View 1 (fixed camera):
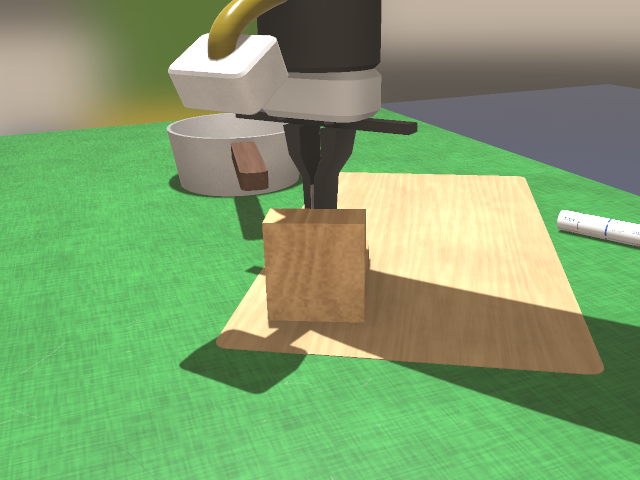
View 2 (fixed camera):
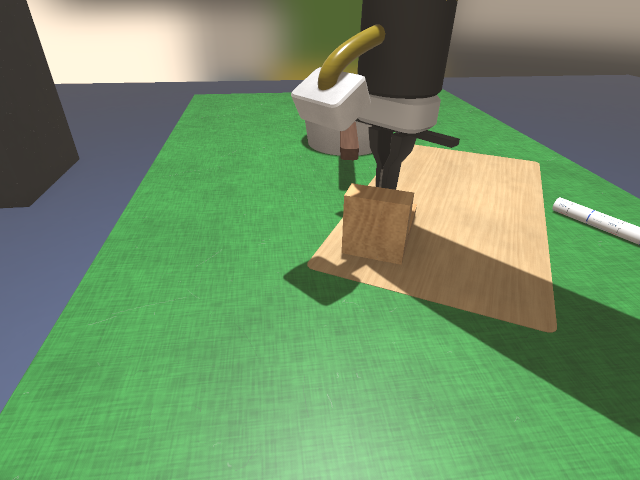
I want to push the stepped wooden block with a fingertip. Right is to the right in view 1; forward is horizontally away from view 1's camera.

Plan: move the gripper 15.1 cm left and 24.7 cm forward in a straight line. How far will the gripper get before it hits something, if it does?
About 8.8 cm
